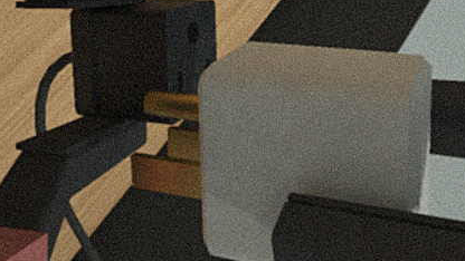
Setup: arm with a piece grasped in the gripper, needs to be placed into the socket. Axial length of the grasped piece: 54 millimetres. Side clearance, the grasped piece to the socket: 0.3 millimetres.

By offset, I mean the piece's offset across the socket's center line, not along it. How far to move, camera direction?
14.5 mm away from the camera.
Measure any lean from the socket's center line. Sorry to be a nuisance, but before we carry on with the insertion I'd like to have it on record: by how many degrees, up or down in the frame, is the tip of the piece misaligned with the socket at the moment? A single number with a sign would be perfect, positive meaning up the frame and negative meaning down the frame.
+1.5°
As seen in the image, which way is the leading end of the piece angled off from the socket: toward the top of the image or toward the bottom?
top
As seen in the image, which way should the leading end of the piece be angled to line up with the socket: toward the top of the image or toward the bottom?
bottom
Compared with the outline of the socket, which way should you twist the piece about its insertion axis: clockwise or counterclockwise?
Twist it clockwise.
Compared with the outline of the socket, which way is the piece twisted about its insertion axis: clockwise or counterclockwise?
It's twisted counterclockwise.
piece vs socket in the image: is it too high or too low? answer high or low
low
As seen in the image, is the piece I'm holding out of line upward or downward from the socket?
downward
